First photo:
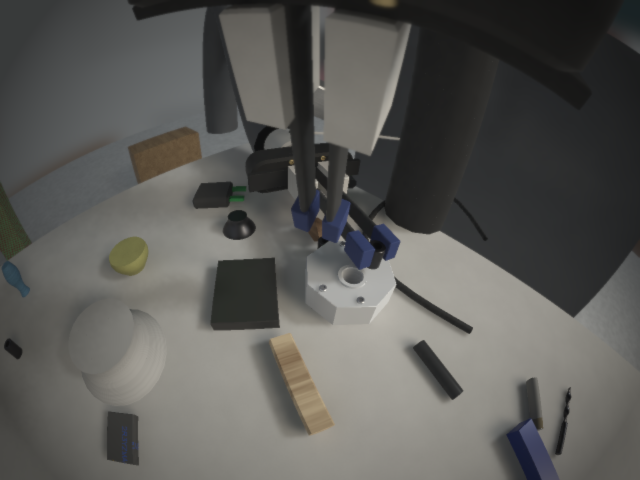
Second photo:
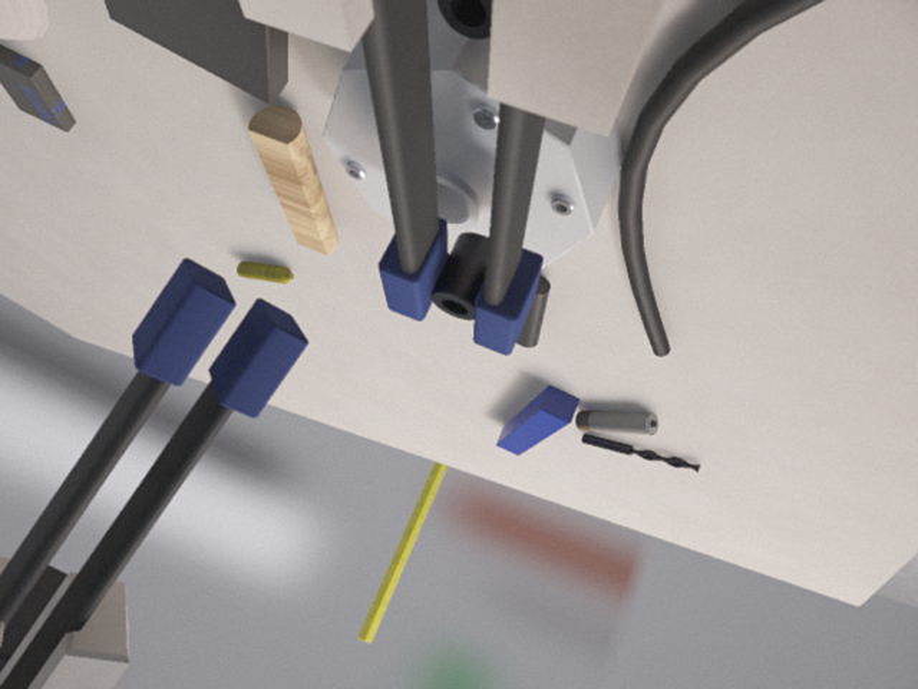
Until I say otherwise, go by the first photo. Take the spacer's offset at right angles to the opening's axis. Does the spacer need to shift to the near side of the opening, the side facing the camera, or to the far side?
near
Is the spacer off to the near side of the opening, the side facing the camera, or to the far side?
far
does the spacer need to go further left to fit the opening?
yes
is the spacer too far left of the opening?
no
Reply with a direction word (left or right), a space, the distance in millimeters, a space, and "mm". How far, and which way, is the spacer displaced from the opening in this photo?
right 11 mm
